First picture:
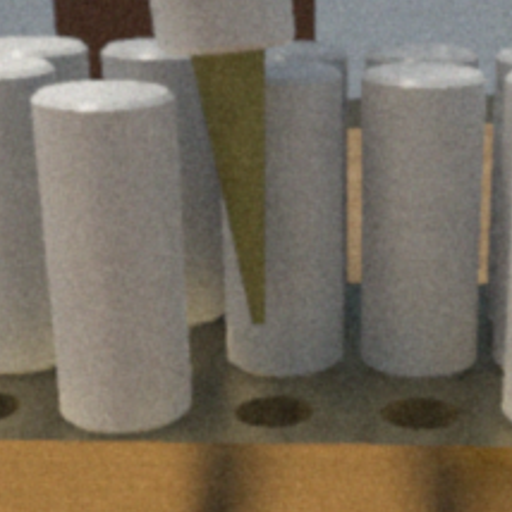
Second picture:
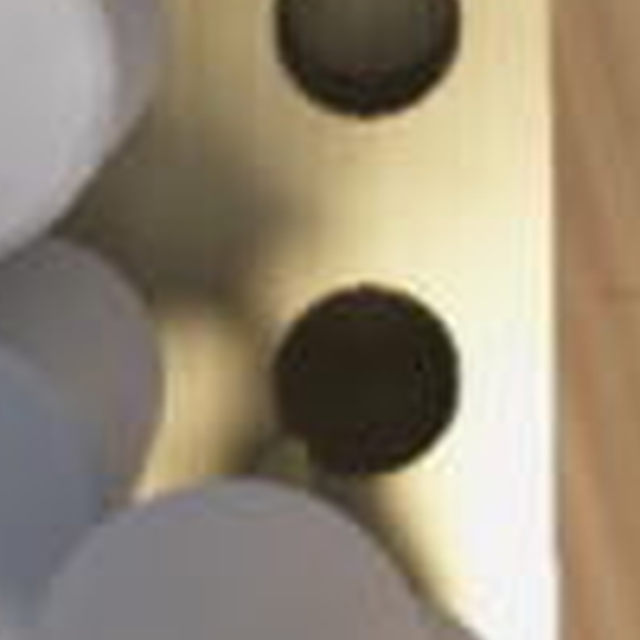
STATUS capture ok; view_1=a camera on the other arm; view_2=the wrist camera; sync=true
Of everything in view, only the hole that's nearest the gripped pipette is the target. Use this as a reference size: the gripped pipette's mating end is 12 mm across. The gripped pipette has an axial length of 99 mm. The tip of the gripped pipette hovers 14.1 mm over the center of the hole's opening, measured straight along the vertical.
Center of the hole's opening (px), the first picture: [274, 411]
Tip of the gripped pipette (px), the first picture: [258, 323]
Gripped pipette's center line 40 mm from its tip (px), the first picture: [231, 84]
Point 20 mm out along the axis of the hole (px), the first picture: [271, 300]
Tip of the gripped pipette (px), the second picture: [289, 455]
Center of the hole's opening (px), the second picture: [368, 380]
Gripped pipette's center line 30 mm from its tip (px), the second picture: [254, 587]
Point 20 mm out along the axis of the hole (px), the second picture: [367, 427]
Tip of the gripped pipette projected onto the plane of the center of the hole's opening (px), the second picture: [294, 420]
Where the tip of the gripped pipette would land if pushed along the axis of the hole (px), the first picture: [261, 399]

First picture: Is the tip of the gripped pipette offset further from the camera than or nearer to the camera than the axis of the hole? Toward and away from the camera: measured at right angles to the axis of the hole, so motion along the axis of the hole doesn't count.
Further

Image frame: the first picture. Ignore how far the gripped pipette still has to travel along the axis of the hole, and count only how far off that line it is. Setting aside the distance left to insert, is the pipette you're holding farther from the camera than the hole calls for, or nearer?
Farther

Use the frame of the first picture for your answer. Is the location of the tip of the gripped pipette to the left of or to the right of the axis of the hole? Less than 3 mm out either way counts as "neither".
neither

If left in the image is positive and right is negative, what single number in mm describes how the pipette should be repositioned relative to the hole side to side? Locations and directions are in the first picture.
-2 mm

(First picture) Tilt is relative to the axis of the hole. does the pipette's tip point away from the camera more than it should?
no

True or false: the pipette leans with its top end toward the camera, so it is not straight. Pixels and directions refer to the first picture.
False

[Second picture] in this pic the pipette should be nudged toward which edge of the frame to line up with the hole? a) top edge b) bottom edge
a

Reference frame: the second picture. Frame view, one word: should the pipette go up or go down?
up
